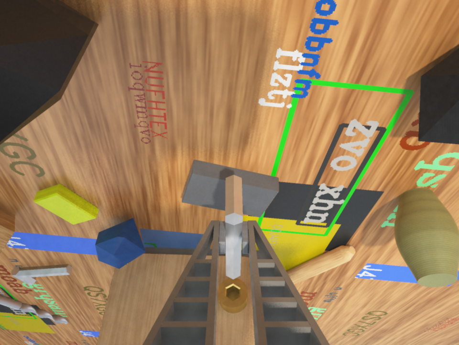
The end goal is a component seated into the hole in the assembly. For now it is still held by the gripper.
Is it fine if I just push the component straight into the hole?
Not yet. Swing the component's rear end 4.2° left and 7.9° closer to the camera, pivoting on its tip. Twist it 3.6° clockwise, as seen from its rear end. Move the component 1.4 mm left and 6.4 mm farther from the camera. Then slide it straight in.
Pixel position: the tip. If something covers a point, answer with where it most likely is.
[233, 272]
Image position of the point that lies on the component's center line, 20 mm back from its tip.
[233, 243]
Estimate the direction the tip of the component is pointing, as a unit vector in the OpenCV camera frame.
[0.00, 0.70, 0.72]
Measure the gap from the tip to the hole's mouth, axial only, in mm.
40.2
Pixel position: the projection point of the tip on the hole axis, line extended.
[227, 258]
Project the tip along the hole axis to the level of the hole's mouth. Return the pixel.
[237, 304]
